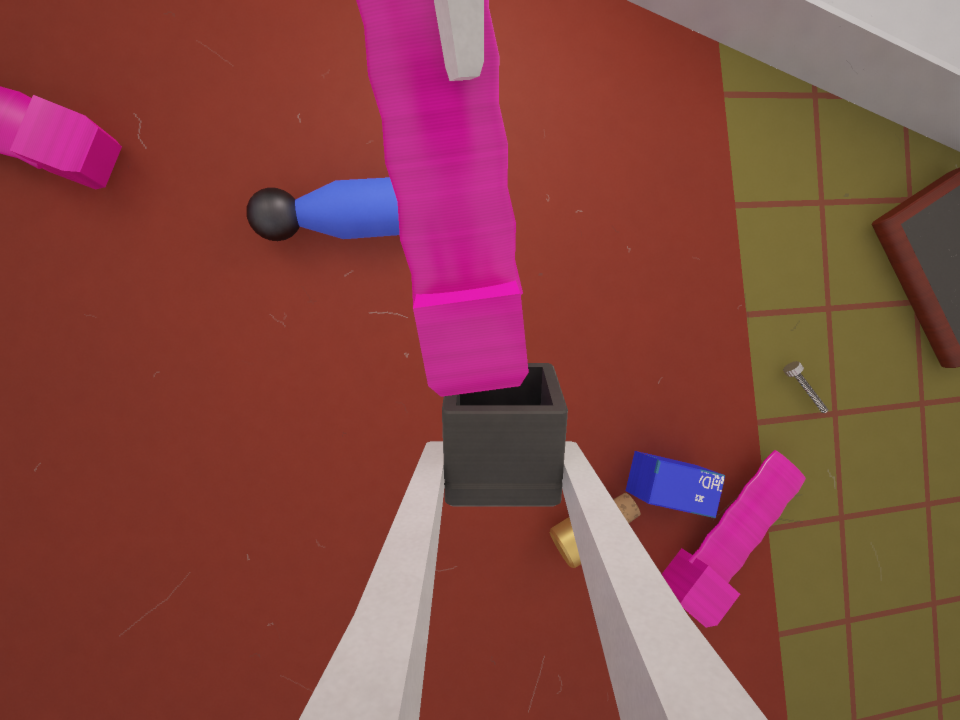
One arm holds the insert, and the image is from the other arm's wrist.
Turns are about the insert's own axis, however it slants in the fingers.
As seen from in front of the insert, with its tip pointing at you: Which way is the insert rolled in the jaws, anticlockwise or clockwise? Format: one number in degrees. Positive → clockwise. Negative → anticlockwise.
-21
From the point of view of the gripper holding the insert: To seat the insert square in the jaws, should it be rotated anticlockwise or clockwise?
anticlockwise
